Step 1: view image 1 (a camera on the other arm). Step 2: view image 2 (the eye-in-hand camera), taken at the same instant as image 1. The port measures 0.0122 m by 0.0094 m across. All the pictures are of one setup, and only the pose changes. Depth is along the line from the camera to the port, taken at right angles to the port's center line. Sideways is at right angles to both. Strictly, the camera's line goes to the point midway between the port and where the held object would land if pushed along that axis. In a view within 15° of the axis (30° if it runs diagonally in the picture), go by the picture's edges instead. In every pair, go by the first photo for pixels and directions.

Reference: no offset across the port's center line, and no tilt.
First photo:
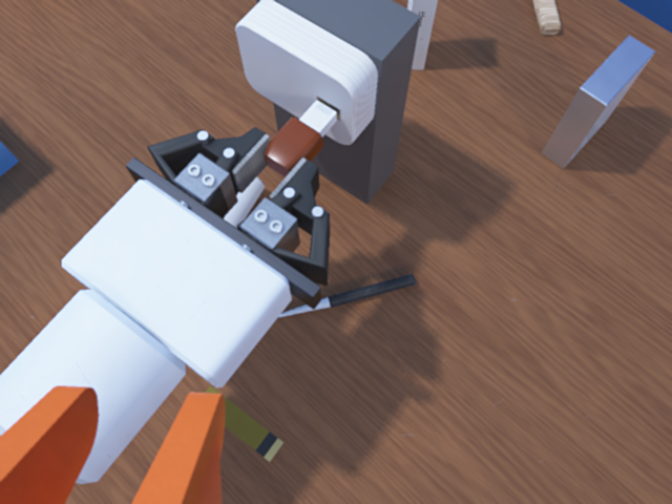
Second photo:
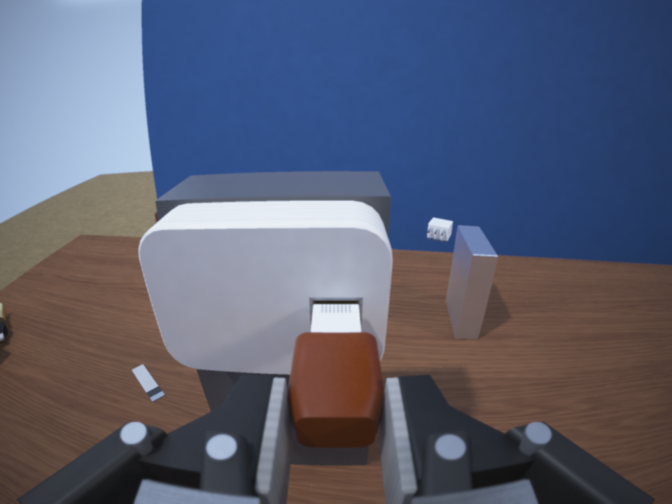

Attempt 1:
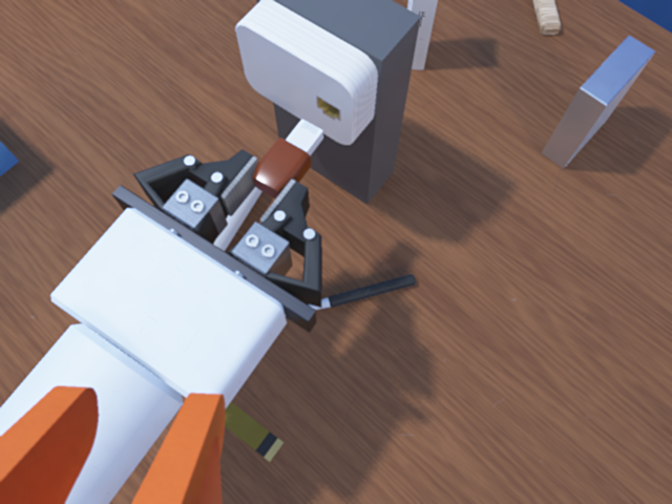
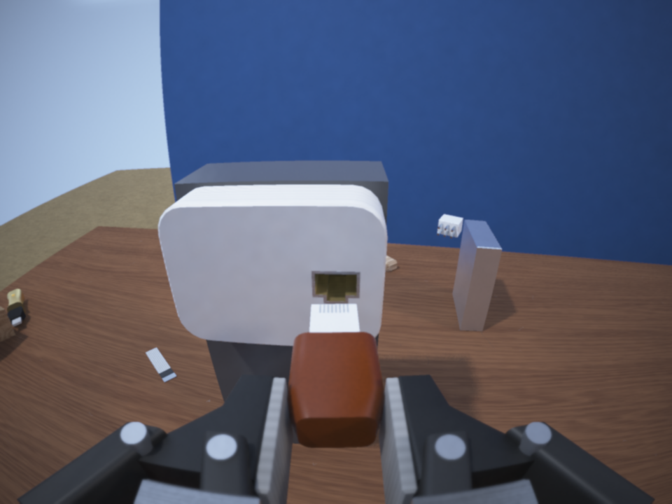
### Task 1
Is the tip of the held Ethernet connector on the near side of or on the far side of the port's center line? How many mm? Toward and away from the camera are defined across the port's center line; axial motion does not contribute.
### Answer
1.3 mm to the far side
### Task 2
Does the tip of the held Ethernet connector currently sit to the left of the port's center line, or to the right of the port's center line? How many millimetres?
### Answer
0.7 mm right
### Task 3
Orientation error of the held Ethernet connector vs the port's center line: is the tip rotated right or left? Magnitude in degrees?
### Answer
3.3 deg left
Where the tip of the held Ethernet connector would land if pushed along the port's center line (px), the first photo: [328, 110]

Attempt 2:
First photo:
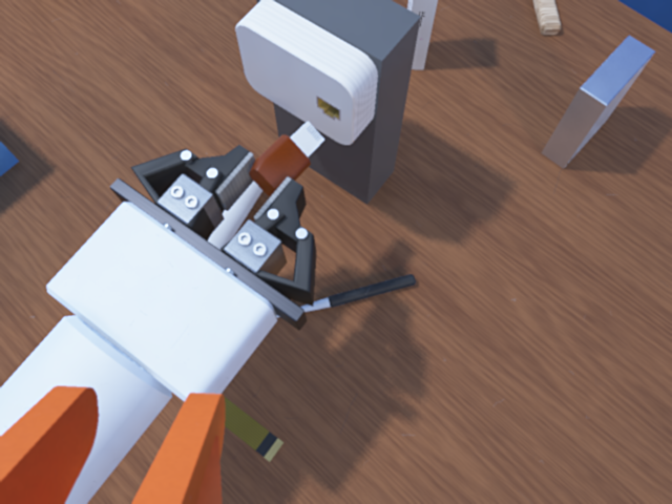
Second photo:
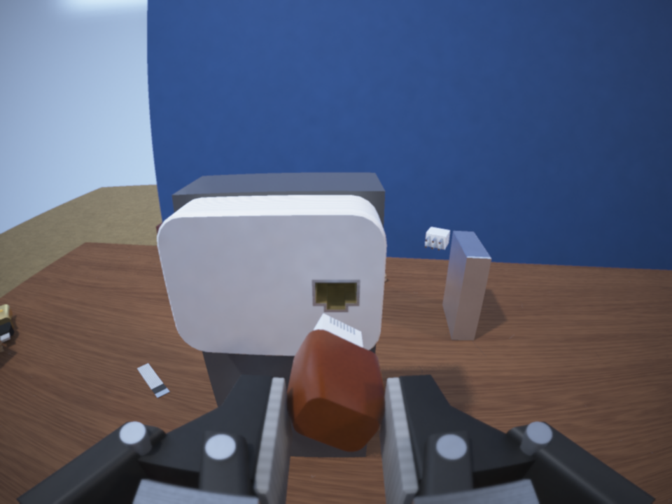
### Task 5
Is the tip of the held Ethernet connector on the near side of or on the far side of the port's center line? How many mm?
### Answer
4.7 mm to the far side
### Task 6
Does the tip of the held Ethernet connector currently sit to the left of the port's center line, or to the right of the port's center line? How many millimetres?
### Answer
2.2 mm right
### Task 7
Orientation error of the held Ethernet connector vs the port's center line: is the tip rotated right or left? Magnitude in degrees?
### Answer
3.5 deg right
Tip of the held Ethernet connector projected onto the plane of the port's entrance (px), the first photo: [329, 115]

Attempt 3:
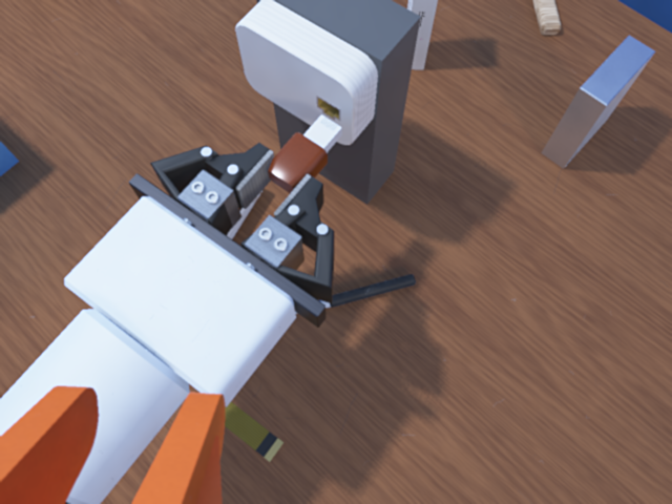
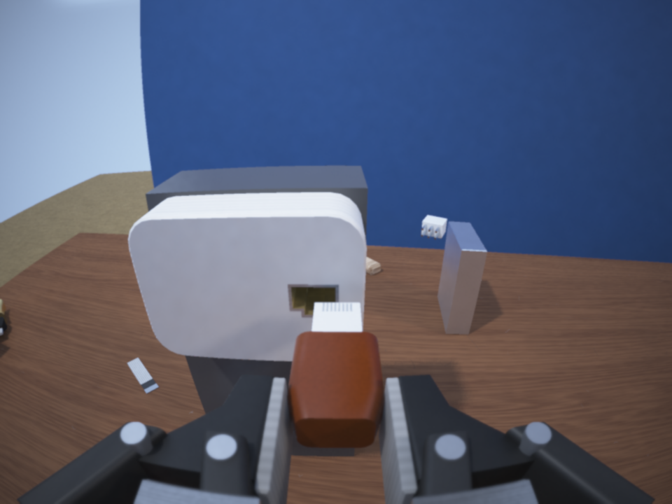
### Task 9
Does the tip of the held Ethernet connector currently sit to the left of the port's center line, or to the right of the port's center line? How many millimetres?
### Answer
6.2 mm right
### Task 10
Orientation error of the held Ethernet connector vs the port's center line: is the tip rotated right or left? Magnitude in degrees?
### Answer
0.2 deg right
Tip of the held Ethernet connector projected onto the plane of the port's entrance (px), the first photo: [339, 115]

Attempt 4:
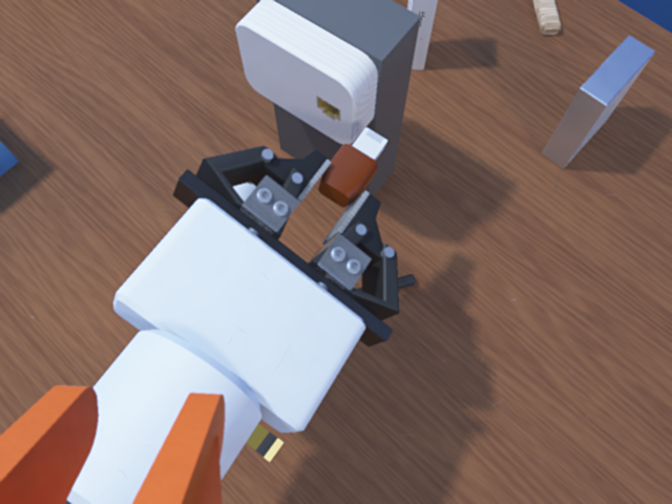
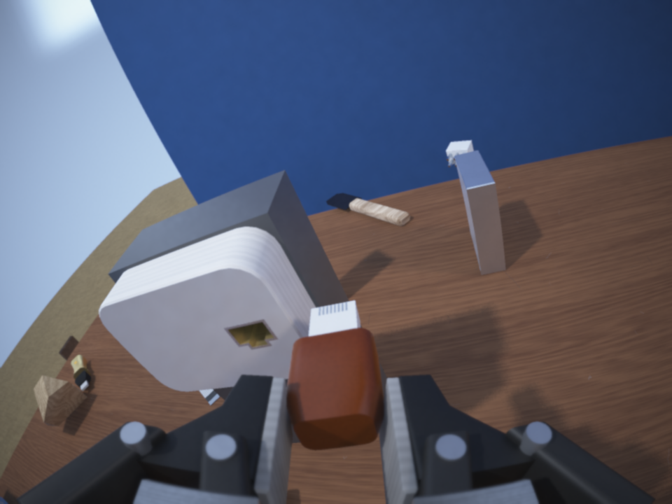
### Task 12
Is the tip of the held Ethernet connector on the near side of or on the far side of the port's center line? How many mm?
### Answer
10.7 mm to the near side
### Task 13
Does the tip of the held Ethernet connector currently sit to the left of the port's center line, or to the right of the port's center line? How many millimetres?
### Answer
25.1 mm right
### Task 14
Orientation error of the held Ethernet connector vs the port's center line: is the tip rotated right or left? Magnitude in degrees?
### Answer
2.2 deg left
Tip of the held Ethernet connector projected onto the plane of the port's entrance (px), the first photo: [376, 136]
